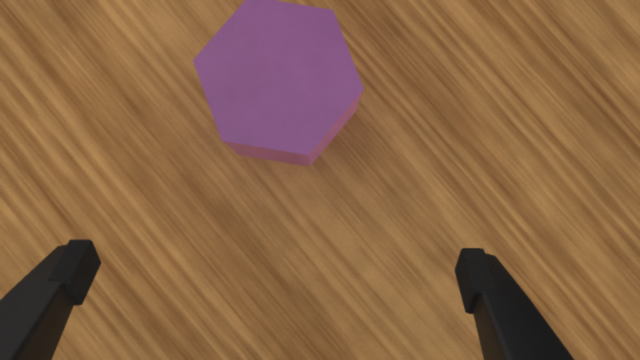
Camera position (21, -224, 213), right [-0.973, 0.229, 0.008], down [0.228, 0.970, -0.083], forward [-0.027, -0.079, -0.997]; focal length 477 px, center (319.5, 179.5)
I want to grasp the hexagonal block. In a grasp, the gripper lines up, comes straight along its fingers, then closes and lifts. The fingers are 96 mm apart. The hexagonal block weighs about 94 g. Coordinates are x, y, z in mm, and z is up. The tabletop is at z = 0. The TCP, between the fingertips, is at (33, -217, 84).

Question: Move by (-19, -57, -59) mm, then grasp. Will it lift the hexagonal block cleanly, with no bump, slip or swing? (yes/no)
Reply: yes

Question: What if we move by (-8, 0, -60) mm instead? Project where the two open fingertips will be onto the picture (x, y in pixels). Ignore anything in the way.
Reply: (188, 237) and (433, 242)

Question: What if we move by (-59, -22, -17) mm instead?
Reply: (298, 132) and (608, 139)
